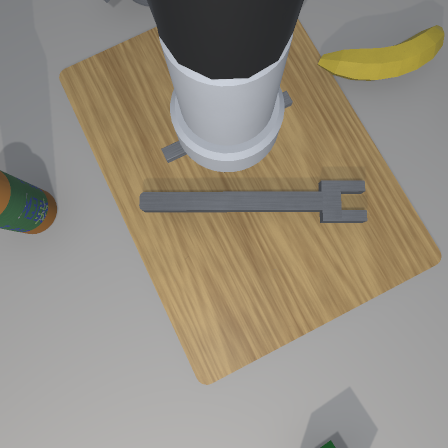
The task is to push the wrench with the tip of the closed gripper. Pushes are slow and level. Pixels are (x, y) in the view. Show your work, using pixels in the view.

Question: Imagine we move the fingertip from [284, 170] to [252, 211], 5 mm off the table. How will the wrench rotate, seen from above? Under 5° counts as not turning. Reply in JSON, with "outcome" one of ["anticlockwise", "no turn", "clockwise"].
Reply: Center of mass: [261, 202]
Looking along the push, its line passes 2 mm right of the center of mass.
That leaves almost no lever to turn it.
Answer: {"outcome": "no turn"}
